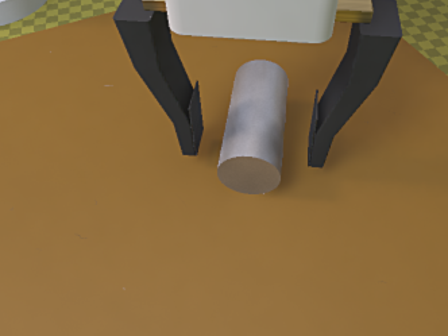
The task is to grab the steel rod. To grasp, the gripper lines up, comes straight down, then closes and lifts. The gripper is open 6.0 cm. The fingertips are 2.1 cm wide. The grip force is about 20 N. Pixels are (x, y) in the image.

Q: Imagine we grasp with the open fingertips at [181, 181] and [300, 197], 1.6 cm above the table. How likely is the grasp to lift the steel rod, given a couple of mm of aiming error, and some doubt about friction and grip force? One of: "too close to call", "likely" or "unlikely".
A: too close to call
